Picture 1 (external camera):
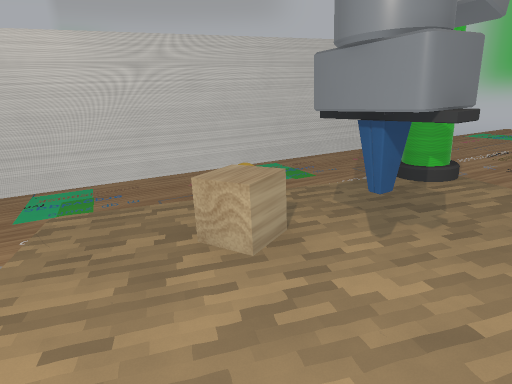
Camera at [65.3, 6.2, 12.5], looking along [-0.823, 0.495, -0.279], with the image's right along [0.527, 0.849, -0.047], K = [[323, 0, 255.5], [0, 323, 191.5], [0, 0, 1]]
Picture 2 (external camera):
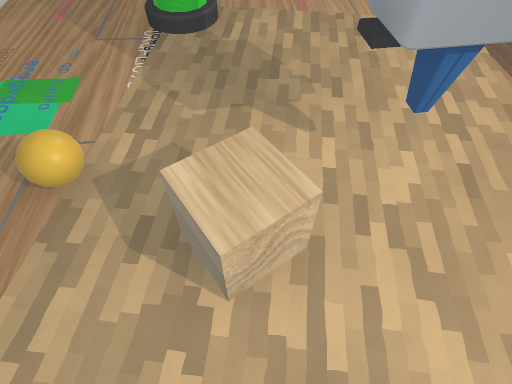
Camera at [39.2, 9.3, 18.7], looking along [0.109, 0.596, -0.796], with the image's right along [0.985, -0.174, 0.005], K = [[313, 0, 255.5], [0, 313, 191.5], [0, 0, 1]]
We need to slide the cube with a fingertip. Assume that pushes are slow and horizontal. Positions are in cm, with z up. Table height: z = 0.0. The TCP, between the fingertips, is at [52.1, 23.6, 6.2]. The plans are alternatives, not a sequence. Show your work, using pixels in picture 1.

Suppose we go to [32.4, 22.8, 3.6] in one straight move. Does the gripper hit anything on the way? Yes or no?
Path of the gripper's tip: [380, 191] to [232, 178]
Height above the table: 6.2 cm to 3.6 cm
After 9.4 cm, a finger hits the cube at [278, 171].
Answer: Yes

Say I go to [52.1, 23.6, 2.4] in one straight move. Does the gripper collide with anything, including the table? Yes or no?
Path of the gripper's tip: [380, 191] to [377, 244]
Height above the table: 6.2 cm to 2.4 cm
Nothing is in the way.
Answer: No

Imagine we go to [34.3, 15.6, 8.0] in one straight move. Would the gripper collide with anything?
Path of the gripper's tip: [380, 191] to [173, 150]
Height above the table: 6.2 cm to 8.0 cm
Nothing is in the way.
Answer: No

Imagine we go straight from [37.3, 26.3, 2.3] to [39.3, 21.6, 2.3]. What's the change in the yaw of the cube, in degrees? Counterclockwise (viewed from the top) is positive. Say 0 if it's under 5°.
Center of mass: [241, 205]
Path: [281, 192] to [255, 206]
The line of the push goes through the center of mass.
That leaves almost no lever to turn it.
Answer: 0
